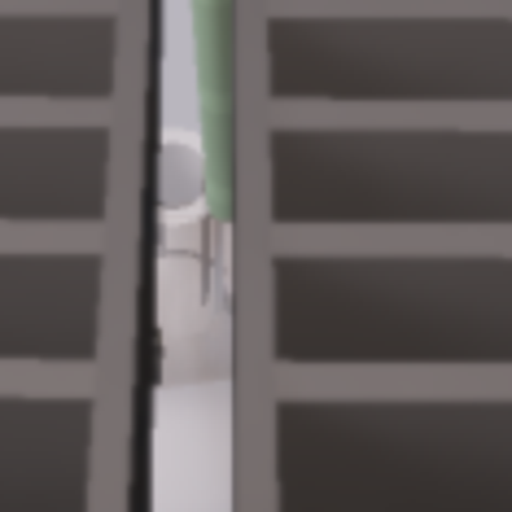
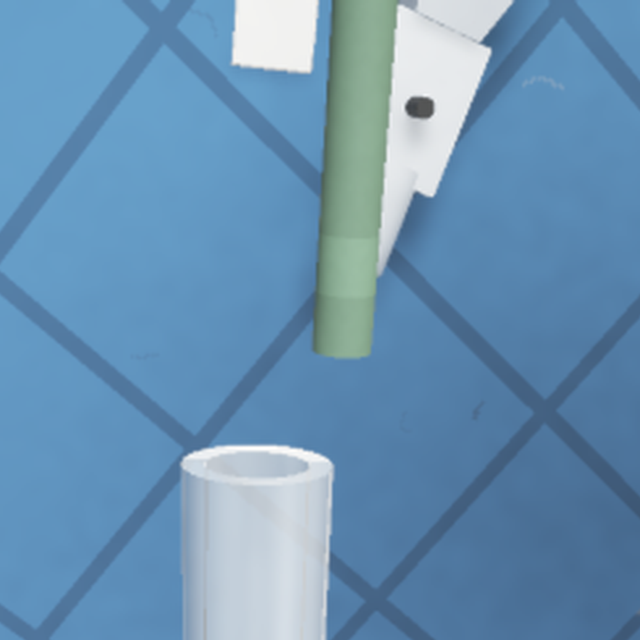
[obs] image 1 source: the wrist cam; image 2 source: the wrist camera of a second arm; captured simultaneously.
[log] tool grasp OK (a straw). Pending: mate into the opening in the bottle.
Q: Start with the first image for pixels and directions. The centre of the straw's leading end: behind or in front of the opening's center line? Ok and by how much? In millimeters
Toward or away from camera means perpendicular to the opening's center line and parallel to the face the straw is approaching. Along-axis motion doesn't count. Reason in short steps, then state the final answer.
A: The first image: tip at (228, 201), opening at (173, 175)
The second image: tip at (341, 351), opening at (257, 464)
Let g be the gap along the axis, d the offset away from the first image's camera, and s the offset to the right in the first image
s ≈ 5.6 mm
In the first image it looks -2.7 mm out along the axis: 0.43 g + 0.9 d - 0.03 s = -2.7
In the second image it looks 8.1 mm out along the axis: 0.97 g - 0.01 d + 0.25 s = 8.1
Solving: g = 6.8 mm, d = -6.1 mm
Final answer: in front, 6.1 mm
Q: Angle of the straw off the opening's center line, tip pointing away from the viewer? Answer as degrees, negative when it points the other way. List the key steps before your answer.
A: Tip at (228, 201)
30 mm back along its center line: (219, 56)
If it were straight, that would be at (230, 51)
The difference has a component of 5.3 px toward the viewer
At about 10.25 px/mm, that's 5.3 / 10.25 = 0.5 mm
Its back end leans asin(0.5 / 30) = 1° that way, so its tip points away from the viewer
Final answer: 1
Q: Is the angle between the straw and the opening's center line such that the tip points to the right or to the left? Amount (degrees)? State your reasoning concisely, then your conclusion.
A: Tip at (228, 201)
30 mm back along its center line: (219, 56)
If it were straight, that would be at (230, 51)
The difference has a component of 10.7 px to the left
At about 11.52 px/mm, that's 10.7 / 11.52 = 0.9 mm
Its back end leans asin(0.9 / 30) = 2° that way, so its tip points to the right
Final answer: right, 2°
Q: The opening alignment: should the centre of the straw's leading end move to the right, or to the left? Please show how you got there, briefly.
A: Tip at (228, 201), opening at (173, 175)
Gap along the axis ≈ 6.8 mm
Pushed straight in, it lands at (227, 230)
Its miss has a component of 53.9 px to the right
Scale that way ≈ 9.68 px/mm
Offset = 53.9 / 9.68 = 5.6 mm
Final answer: left
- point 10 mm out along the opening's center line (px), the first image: (171, 131)
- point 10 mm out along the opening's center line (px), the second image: (260, 316)
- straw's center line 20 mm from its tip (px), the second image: (362, 33)
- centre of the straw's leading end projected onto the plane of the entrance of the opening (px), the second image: (336, 446)
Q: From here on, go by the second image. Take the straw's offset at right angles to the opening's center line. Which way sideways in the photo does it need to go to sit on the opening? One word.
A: left
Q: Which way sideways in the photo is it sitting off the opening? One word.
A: right
